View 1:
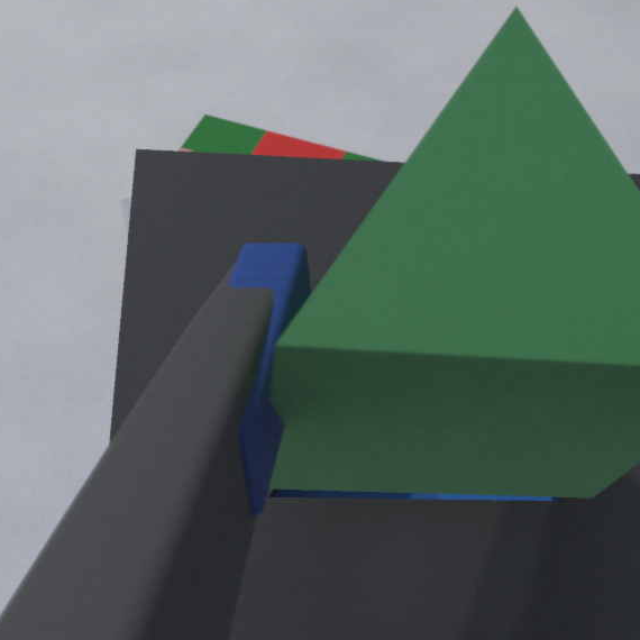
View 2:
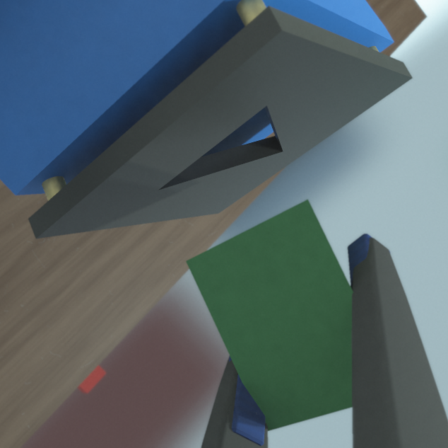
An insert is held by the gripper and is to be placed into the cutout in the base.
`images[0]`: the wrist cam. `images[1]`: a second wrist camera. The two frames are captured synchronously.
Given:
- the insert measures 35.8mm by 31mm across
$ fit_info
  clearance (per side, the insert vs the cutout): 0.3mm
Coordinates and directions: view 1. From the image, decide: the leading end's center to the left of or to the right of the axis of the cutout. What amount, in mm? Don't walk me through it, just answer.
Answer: 0 mm
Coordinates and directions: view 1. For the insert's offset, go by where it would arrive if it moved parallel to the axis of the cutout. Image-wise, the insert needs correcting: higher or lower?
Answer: Higher
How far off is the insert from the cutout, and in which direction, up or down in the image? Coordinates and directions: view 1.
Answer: 2 mm down
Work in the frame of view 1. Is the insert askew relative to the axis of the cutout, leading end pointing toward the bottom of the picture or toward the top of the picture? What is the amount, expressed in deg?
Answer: 7° down
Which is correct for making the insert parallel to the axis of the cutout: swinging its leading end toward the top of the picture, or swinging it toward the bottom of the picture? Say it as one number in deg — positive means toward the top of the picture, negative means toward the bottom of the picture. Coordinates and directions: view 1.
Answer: 7
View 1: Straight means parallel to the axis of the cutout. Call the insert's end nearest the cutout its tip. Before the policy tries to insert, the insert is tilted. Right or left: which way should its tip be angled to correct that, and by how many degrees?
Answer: Right, 5 degrees
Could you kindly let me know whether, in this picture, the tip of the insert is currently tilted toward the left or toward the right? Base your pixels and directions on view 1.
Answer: The tip is tilted toward the left.
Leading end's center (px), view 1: (431, 401)
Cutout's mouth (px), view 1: (419, 415)
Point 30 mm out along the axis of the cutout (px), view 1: (437, 365)
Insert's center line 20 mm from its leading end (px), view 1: (466, 336)
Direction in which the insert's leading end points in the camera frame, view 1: [-0.22, 0.37, 0.90]
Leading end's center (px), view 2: (266, 221)
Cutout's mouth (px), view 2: (237, 150)
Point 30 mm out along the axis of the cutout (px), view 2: (291, 262)
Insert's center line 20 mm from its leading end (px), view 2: (304, 300)
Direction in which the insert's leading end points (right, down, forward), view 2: [-0.44, -0.90, 0.07]
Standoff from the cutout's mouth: 19 mm
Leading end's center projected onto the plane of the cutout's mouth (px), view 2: (232, 151)
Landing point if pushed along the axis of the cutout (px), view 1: (421, 428)
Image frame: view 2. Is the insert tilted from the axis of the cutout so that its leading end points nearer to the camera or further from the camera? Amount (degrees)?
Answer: 9° nearer
